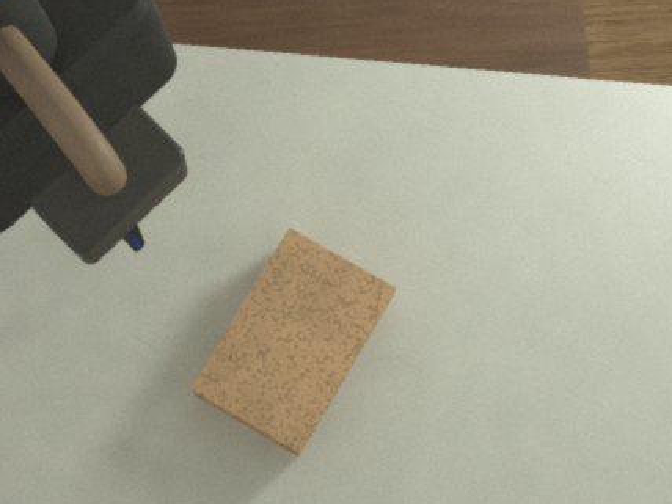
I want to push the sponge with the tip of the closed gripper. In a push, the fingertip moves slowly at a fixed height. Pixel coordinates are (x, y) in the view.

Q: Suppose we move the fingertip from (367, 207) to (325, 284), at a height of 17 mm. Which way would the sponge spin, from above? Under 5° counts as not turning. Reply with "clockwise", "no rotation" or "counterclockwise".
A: no rotation
